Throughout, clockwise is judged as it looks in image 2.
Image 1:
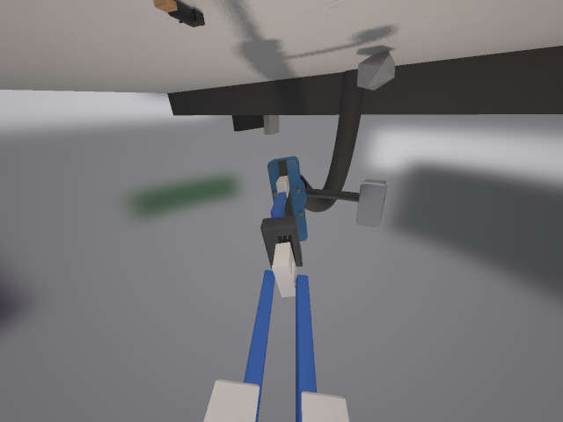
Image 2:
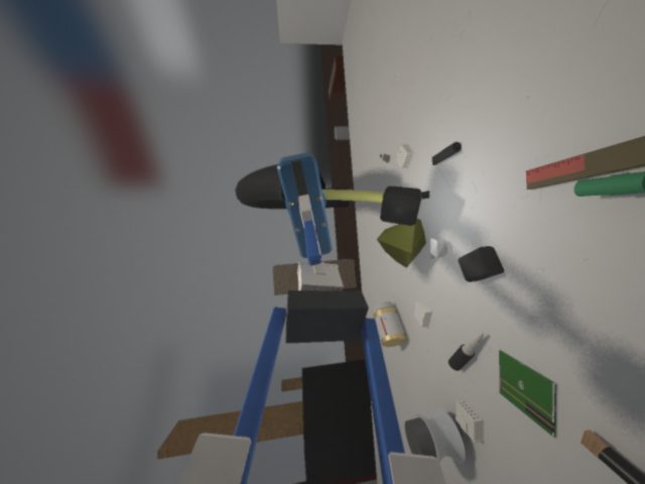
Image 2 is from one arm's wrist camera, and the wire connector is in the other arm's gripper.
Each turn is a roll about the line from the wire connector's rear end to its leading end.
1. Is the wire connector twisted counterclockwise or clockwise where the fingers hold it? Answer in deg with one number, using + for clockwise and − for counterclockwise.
20
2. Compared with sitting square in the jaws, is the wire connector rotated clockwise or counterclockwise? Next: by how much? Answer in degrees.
clockwise, 20 degrees
